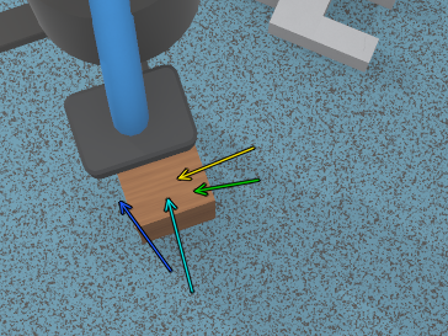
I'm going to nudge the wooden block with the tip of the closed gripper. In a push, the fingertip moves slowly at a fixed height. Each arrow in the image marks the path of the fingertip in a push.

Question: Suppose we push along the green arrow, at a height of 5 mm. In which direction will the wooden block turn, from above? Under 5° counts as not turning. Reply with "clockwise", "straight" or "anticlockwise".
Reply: straight
